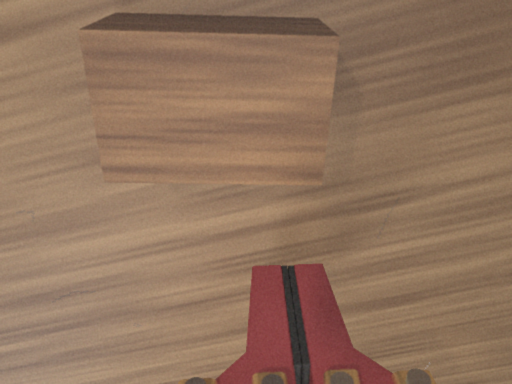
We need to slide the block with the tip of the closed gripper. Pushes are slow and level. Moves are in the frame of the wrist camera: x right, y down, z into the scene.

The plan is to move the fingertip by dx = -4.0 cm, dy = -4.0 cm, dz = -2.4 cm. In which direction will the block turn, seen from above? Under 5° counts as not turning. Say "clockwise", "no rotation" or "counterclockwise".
clockwise

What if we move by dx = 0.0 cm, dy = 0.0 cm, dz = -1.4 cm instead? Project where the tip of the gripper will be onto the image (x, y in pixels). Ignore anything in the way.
[291, 295]

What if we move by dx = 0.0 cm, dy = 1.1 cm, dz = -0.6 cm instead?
[288, 327]

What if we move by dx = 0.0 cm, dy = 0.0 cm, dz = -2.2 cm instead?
[294, 303]
